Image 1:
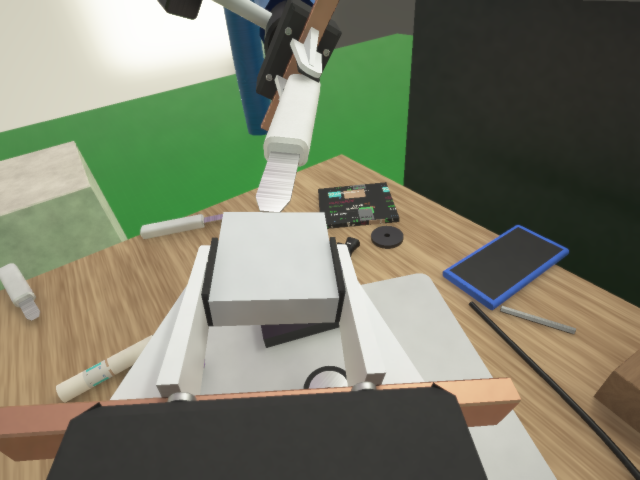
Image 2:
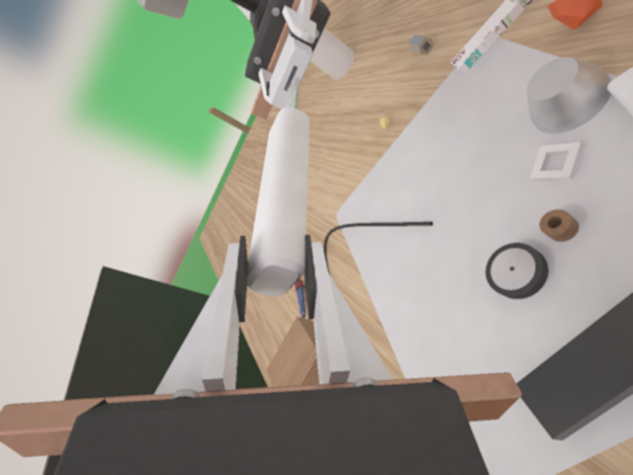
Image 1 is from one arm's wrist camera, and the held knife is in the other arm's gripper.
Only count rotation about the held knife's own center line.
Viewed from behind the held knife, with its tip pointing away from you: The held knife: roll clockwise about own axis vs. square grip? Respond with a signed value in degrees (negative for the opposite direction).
24

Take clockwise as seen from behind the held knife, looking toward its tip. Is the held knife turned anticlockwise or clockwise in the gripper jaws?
clockwise

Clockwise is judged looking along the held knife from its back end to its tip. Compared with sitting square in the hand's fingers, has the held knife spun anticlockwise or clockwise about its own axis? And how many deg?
clockwise, 24°

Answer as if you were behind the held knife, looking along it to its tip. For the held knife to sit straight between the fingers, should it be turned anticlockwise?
yes

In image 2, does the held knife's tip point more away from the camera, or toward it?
away
